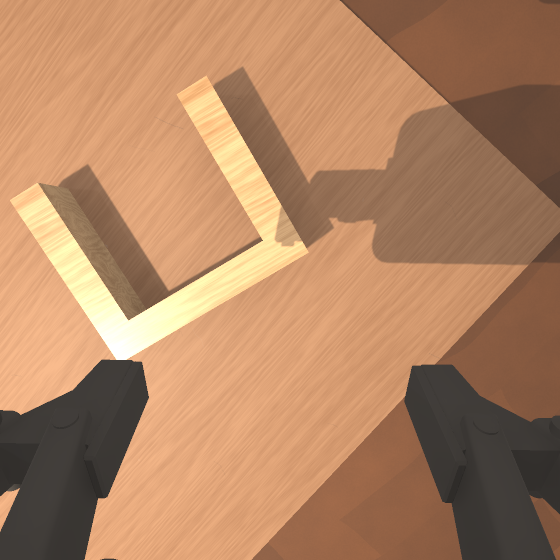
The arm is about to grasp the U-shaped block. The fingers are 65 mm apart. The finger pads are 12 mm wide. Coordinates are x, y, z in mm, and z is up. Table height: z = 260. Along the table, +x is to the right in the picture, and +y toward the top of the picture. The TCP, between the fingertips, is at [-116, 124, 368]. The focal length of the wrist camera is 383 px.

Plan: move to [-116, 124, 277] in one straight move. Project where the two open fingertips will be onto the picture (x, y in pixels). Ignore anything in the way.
[210, 306] and [345, 308]

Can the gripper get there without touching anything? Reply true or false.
false
